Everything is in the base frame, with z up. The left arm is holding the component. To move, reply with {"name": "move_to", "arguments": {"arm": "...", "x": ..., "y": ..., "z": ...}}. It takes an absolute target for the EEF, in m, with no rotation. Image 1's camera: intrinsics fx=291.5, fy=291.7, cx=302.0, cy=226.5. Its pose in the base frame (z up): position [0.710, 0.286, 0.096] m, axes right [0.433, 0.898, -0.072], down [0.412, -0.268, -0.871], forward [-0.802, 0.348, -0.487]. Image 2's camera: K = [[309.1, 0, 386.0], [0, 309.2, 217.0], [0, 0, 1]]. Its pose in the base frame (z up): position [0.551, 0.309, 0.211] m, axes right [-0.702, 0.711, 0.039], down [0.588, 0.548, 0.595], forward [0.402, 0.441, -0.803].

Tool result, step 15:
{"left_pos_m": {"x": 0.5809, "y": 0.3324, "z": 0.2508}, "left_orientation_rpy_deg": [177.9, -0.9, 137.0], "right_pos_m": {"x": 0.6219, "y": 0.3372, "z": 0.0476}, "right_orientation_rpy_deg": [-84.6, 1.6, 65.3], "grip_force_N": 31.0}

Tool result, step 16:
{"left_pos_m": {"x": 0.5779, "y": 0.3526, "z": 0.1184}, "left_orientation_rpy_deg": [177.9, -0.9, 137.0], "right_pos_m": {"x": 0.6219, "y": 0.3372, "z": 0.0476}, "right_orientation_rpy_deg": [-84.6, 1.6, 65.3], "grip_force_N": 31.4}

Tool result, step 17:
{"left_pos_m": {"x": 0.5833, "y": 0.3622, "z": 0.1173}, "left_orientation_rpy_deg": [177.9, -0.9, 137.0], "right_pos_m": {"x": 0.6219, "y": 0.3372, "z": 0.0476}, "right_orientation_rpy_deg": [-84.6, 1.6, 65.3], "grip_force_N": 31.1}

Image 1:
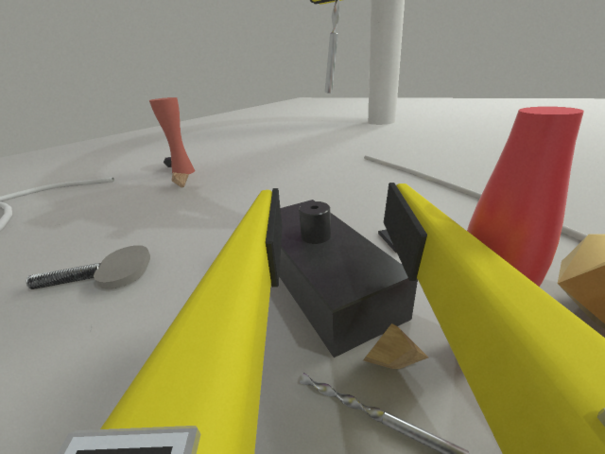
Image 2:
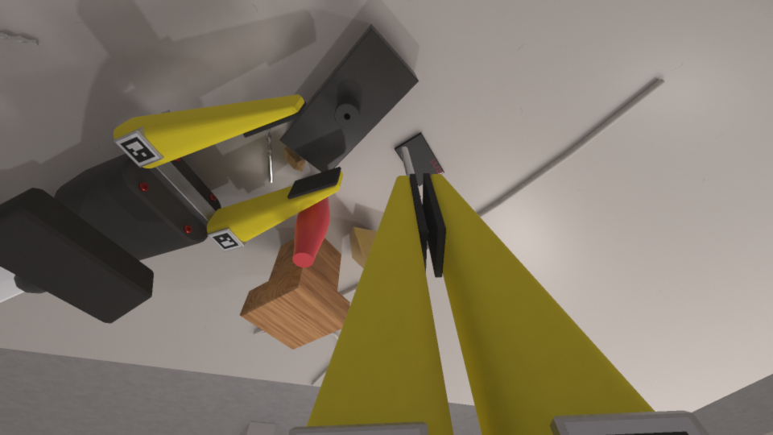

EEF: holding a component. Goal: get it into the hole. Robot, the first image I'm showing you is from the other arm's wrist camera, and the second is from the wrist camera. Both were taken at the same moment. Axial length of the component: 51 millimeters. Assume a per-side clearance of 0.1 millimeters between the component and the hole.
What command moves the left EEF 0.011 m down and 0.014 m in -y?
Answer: {"name": "move_to", "arguments": {"arm": "left", "x": 0.5833, "y": 0.3482, "z": 0.1063}}
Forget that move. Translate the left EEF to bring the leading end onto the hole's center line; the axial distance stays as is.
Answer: {"name": "move_to", "arguments": {"arm": "left", "x": 0.6028, "y": 0.3422, "z": 0.1173}}
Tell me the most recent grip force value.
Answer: 31.1 N
